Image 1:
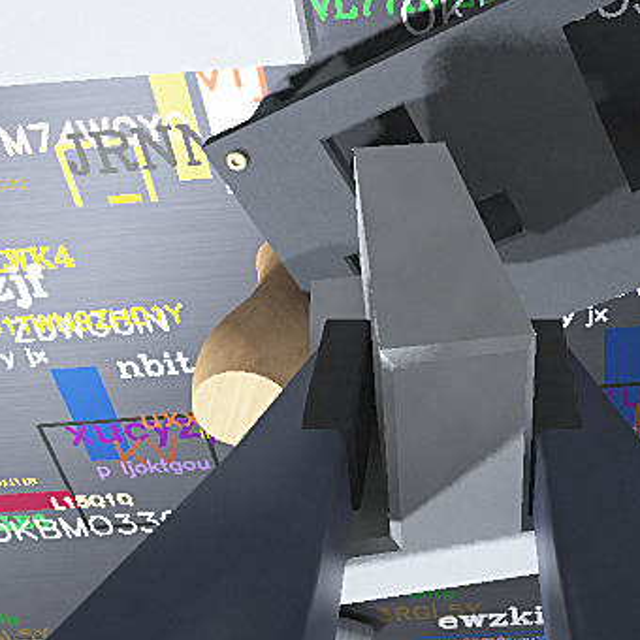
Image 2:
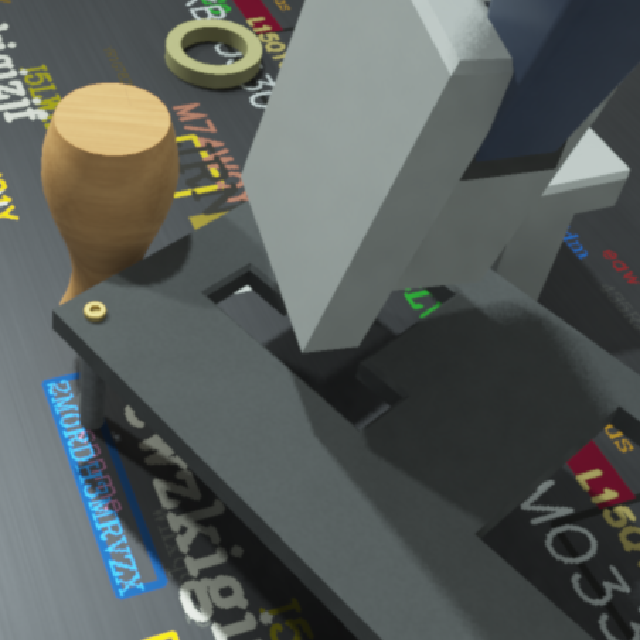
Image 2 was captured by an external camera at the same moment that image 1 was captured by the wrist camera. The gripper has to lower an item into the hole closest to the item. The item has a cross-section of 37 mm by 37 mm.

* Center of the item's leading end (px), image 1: (402, 231)
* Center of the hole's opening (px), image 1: (407, 197)
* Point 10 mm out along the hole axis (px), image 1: (404, 221)
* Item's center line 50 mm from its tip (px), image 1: (441, 394)
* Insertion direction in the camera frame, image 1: [0.00, -0.47, 0.88]
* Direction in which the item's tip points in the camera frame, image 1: [-0.17, -0.39, 0.91]
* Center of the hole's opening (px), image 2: (353, 307)
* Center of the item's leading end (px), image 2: (365, 255)
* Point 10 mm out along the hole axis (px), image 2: (363, 270)
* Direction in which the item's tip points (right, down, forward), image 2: [-0.17, 0.61, 0.77]
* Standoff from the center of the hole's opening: 14 mm
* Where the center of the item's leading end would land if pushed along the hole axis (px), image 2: (352, 307)
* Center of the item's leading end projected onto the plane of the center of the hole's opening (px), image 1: (406, 198)

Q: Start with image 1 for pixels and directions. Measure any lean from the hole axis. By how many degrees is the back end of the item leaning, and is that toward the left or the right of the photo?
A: 9°, toward the right.

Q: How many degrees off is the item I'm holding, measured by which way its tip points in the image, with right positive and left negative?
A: -9°

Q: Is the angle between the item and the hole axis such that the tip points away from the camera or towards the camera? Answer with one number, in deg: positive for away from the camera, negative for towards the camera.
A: 6

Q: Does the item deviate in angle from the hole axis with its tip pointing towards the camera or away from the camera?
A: Away

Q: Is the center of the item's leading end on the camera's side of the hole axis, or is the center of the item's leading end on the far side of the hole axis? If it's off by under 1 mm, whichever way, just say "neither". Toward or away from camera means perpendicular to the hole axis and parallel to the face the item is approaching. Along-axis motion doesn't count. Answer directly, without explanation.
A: neither

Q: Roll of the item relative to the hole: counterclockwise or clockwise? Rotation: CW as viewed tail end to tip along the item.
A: Clockwise

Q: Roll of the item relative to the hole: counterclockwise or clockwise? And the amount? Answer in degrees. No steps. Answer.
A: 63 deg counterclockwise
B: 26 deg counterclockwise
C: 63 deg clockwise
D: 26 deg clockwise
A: D
